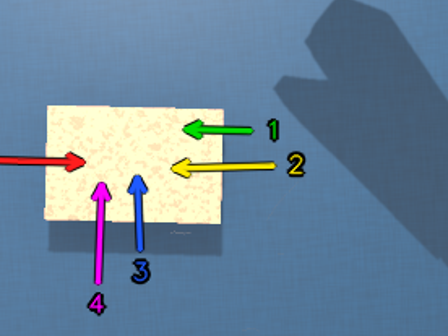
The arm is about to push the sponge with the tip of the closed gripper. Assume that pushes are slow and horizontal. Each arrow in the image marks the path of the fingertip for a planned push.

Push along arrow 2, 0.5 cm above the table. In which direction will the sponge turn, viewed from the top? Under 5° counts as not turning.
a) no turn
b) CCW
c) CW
a
